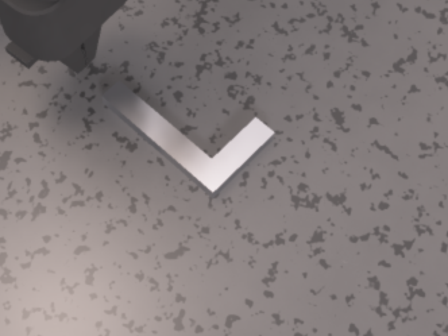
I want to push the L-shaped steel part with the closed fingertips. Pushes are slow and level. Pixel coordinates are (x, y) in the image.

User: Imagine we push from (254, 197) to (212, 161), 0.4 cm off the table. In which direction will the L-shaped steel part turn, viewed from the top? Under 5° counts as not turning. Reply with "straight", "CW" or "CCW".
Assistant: straight
